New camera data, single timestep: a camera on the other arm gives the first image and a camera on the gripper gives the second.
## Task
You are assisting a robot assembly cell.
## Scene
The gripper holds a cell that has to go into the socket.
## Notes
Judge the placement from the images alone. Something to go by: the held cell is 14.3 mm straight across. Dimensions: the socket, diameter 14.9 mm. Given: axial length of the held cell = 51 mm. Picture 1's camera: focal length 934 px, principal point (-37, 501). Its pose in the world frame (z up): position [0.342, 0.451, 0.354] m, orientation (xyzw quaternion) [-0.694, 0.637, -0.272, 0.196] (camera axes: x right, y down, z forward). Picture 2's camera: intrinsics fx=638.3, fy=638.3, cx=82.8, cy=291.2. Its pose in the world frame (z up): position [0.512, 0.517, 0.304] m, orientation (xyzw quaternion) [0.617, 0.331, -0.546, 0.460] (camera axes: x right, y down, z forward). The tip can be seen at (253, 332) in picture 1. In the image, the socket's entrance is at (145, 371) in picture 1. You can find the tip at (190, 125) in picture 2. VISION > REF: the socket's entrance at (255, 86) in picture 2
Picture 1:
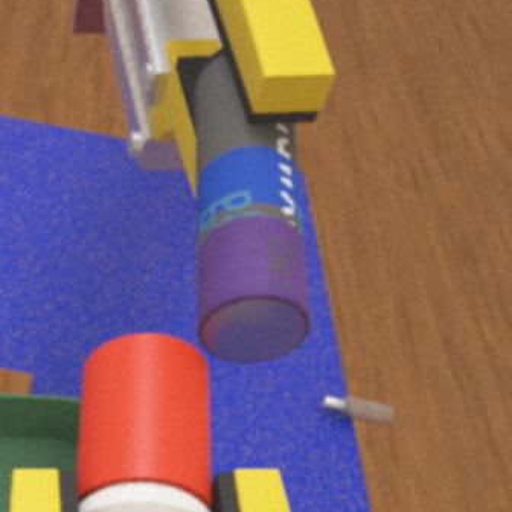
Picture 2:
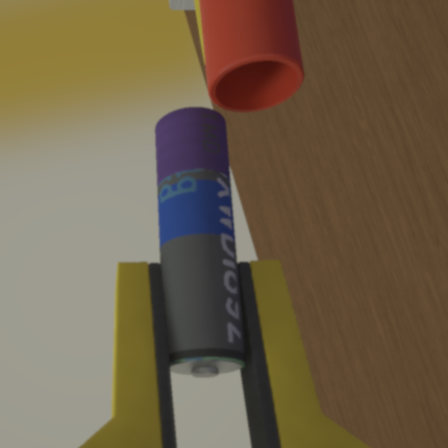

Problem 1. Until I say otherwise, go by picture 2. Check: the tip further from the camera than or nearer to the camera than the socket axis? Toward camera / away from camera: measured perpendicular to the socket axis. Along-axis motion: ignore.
further
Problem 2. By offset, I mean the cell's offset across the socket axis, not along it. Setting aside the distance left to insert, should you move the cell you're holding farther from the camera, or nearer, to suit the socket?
Nearer
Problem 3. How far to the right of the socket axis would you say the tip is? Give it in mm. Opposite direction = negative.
-13.1
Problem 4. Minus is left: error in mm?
-13.1 mm
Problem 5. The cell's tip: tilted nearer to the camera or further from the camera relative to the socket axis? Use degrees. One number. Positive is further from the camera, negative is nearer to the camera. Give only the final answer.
1
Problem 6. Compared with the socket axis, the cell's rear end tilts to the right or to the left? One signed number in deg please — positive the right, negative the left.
-1
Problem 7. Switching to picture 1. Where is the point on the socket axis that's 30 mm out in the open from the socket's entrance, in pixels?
(148, 220)
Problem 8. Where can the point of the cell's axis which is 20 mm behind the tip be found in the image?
(248, 220)
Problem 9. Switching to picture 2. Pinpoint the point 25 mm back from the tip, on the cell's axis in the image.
(196, 239)
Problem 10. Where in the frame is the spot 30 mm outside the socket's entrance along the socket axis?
(274, 235)
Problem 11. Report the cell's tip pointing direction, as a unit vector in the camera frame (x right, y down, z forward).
[0.00, -0.95, 0.32]
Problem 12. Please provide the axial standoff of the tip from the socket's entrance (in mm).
0.3
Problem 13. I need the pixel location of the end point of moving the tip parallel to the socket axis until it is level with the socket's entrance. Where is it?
(189, 124)
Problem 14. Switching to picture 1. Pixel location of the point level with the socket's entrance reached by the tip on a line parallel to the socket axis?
(253, 334)
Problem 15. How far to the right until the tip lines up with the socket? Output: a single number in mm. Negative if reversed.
-14.3
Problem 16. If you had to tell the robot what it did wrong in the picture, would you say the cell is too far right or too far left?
I'd say it's too far right.
